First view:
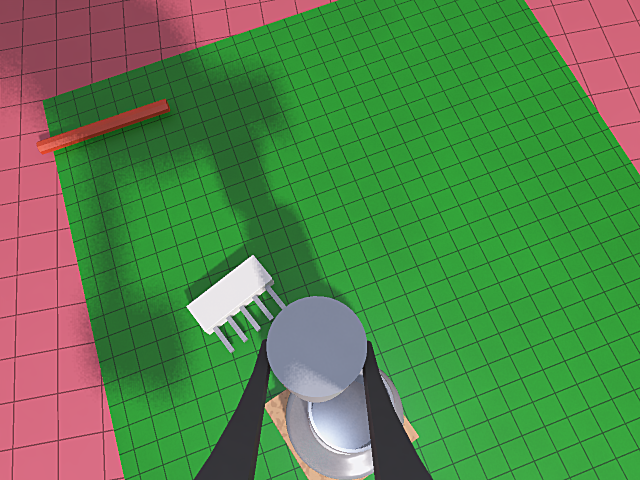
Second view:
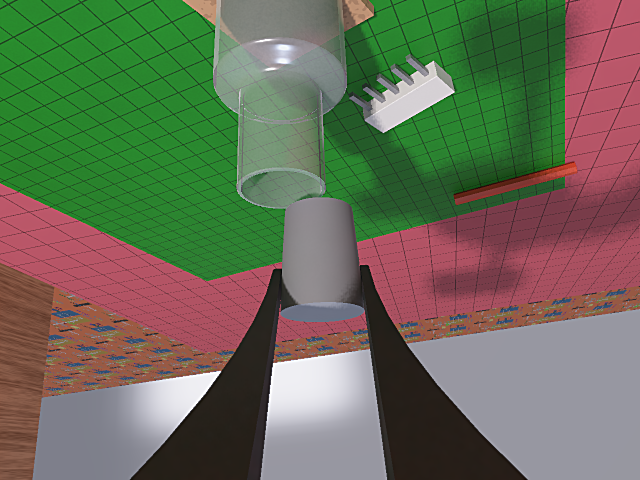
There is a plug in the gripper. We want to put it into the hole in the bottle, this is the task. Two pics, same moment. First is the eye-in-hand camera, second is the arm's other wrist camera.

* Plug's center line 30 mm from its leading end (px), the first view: (316, 348)
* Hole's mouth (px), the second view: (281, 190)
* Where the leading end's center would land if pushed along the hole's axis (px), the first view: (316, 367)
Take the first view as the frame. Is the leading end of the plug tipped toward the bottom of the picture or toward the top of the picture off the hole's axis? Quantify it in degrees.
0.0°
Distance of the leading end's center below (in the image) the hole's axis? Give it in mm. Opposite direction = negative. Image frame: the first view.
-12.4
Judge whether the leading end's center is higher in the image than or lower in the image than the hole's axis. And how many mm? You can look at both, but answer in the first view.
Higher, 12.4 mm
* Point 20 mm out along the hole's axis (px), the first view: (355, 400)
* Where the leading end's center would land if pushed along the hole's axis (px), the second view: (318, 204)
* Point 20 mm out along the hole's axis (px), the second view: (282, 248)
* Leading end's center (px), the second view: (318, 212)
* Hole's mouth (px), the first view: (351, 406)
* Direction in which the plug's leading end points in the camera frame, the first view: [-0.01, 0.38, 0.93]
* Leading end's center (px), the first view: (316, 365)
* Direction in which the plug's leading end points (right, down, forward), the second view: [-0.03, -0.93, 0.36]
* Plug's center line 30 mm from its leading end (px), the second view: (321, 297)
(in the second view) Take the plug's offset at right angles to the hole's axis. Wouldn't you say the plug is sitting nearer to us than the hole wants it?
No
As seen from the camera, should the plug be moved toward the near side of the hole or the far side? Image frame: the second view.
near
